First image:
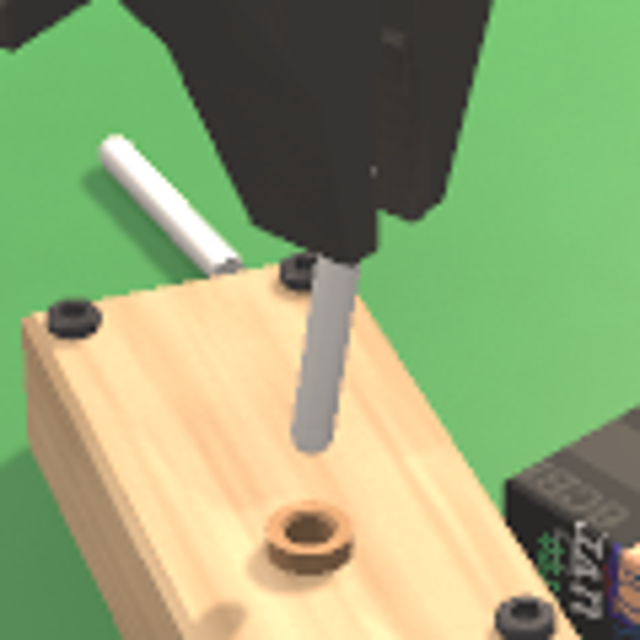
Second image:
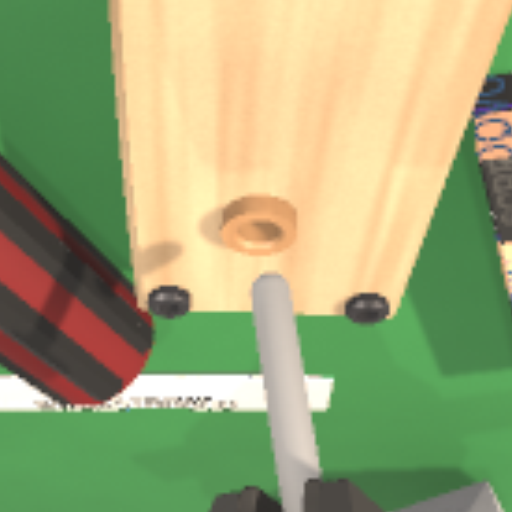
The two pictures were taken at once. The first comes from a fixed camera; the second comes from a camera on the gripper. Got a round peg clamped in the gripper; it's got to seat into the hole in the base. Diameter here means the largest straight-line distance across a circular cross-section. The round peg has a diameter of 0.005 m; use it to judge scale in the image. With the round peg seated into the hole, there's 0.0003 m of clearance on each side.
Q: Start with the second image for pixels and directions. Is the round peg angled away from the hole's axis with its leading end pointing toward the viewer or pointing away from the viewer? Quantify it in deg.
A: 0 degrees
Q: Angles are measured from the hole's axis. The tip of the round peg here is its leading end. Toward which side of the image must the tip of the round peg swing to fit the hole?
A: Right
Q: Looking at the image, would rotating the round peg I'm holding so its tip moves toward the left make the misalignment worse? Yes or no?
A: Yes
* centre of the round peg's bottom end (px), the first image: (309, 450)
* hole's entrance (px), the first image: (309, 527)
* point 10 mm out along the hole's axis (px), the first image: (308, 458)
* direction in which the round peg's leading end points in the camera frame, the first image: [-0.07, 0.85, 0.52]
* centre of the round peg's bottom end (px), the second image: (267, 275)
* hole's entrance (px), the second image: (258, 235)
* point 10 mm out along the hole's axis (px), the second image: (256, 297)
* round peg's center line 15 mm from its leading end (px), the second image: (283, 379)
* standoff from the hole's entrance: 8.6 mm
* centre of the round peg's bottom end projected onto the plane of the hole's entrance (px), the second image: (269, 221)
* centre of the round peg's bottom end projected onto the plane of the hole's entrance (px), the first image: (310, 510)
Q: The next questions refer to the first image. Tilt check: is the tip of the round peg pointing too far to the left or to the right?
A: left
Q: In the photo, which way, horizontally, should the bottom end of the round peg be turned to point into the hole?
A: Right
